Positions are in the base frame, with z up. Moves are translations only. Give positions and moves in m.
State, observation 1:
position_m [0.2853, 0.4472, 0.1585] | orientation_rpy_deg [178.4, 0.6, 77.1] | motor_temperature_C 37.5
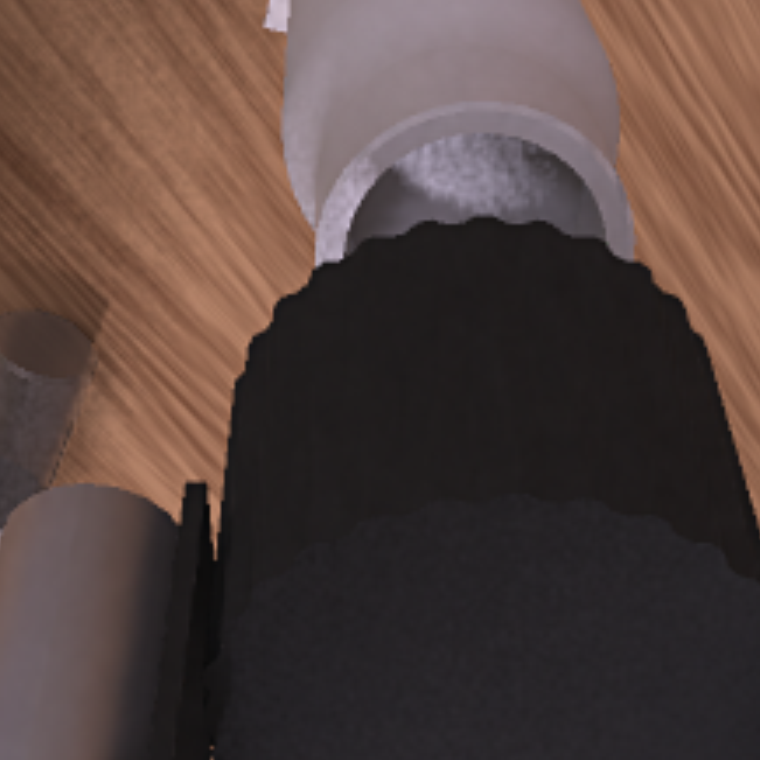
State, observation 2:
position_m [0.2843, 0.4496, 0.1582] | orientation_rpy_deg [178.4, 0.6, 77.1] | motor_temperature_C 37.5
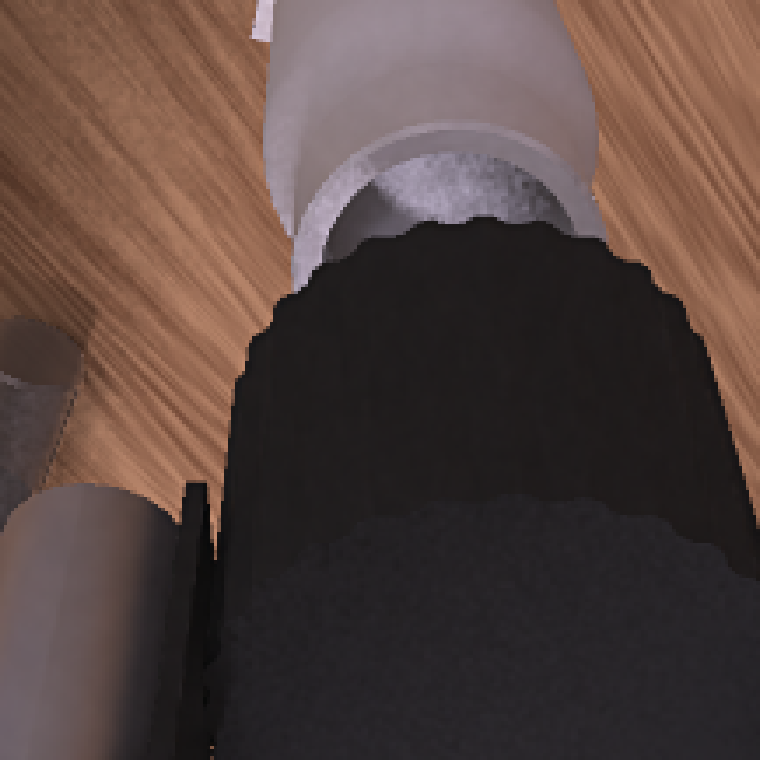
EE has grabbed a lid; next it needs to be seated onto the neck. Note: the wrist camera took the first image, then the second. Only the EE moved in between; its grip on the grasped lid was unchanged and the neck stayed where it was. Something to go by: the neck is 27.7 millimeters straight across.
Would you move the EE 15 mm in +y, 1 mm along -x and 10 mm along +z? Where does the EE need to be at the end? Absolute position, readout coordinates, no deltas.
[0.2833, 0.4646, 0.1682]
